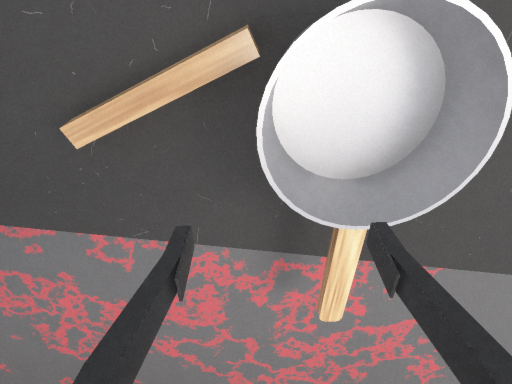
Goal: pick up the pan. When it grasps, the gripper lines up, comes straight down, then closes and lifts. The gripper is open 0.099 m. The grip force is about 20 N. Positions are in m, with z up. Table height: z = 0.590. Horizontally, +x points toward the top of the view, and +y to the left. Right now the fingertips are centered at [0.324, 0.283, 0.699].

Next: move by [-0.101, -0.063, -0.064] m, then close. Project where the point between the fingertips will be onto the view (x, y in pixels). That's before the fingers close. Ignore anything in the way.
[340, 274]

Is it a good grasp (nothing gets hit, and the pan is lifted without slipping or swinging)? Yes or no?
No

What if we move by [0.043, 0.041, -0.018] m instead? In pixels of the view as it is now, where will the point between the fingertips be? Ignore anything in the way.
[206, 152]

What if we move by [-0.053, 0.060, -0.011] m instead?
[187, 283]

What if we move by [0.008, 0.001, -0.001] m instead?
[278, 222]
